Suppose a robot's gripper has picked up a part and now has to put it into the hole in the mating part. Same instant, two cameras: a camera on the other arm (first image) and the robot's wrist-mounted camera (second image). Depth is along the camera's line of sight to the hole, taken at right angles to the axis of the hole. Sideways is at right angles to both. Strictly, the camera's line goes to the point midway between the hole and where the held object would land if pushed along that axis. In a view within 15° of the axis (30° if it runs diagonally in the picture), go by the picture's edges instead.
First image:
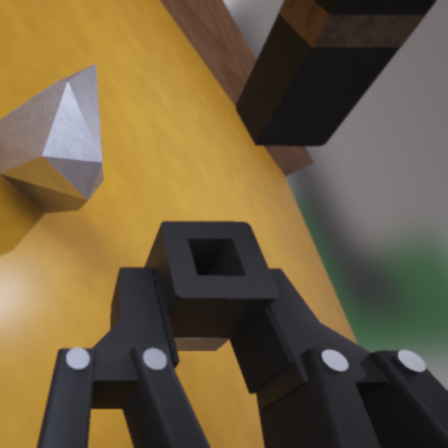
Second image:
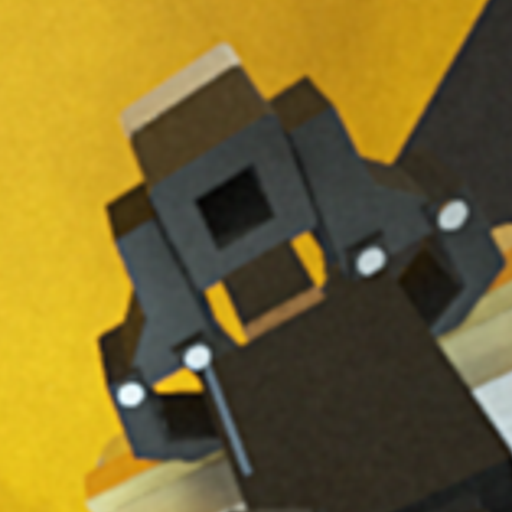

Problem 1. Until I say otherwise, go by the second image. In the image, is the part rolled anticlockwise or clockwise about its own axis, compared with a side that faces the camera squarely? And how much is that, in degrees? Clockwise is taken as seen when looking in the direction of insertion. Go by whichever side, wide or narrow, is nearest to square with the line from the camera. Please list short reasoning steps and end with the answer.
Across its leading end, its midline runs from (234, 303) to (299, 266)
Square to the camera, that would run from (234, 304) to (298, 265)
So it's rolled about 1° clockwise
So: 1° clockwise
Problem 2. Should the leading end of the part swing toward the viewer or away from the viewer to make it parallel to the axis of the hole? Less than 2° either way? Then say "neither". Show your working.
Leading end at (266, 285)
30 mm back along its center line: (333, 415)
If it were straight, that would be at (333, 415)
The difference has a component of 0.0 px away from the viewer
At about 5.82 px/mm, that's 0.0 / 5.82 = 0.0 mm
Its tail end leans asin(0.0 / 30) = 0° that way
So: neither
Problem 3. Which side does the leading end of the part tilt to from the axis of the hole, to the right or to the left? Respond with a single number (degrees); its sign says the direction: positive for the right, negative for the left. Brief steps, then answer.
Leading end at (266, 285)
30 mm back along its center line: (333, 415)
If it were straight, that would be at (333, 415)
The difference has a component of 0.0 px to the left
At about 8.76 px/mm, that's 0.0 / 8.76 = 0.0 mm
Its tail end leans asin(0.0 / 30) = 0° that way
So: 0
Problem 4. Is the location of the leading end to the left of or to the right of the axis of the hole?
left
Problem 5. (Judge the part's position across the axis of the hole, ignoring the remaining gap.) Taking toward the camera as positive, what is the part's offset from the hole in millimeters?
4.0 mm
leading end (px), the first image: (276, 127)
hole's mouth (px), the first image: (215, 256)
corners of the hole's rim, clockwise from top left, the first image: (187, 238), (232, 238), (246, 275), (197, 275)
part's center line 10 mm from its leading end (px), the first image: (319, 56)
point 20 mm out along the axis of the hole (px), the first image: (262, 186)
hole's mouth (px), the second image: (235, 208)
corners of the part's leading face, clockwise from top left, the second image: (220, 277), (287, 237), (310, 292), (247, 328)
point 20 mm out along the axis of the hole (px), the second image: (267, 270)
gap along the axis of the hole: 28.6 mm
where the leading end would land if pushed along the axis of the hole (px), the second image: (219, 193)
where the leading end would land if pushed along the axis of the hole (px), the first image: (206, 243)
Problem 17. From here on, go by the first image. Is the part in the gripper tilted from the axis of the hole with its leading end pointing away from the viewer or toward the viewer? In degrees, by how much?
0°
